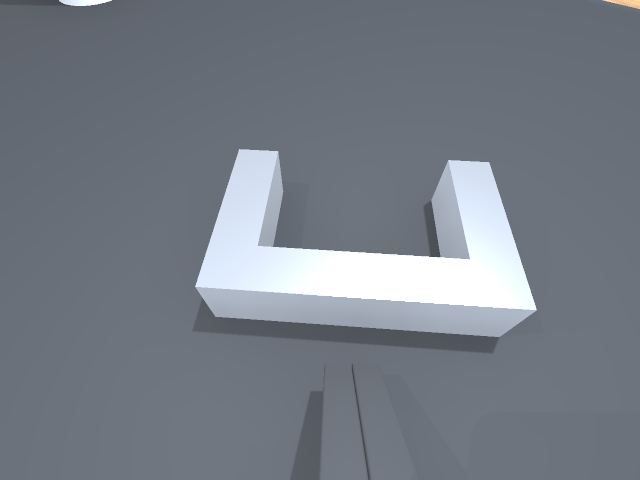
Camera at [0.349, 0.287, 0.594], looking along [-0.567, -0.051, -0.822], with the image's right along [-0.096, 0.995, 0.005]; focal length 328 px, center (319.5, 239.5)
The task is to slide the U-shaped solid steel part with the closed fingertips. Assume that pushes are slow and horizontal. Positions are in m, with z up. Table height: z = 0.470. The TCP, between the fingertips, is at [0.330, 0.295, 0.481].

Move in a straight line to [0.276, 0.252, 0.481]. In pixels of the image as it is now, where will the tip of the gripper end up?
[253, 243]

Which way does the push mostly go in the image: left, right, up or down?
up

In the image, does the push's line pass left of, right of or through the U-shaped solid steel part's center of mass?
Left of it

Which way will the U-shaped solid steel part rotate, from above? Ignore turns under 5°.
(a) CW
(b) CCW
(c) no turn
a

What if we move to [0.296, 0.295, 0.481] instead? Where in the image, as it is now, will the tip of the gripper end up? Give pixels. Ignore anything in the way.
[354, 297]

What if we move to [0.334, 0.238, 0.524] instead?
[95, 349]

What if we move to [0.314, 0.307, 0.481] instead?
[387, 348]
